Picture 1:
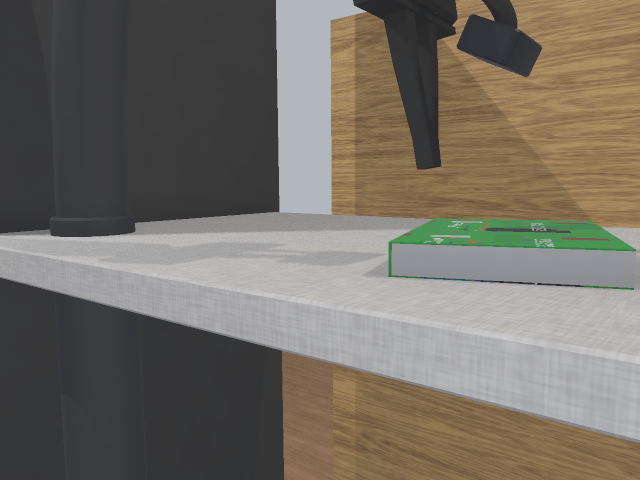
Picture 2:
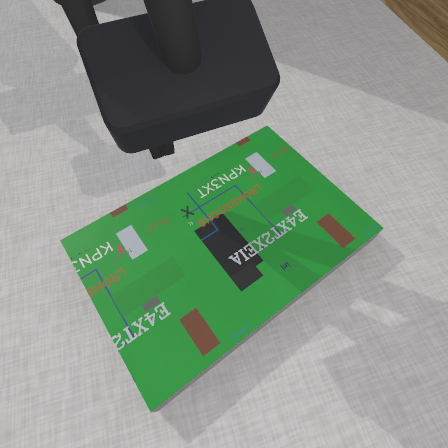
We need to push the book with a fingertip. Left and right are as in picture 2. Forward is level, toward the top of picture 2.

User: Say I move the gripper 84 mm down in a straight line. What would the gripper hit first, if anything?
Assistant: The book
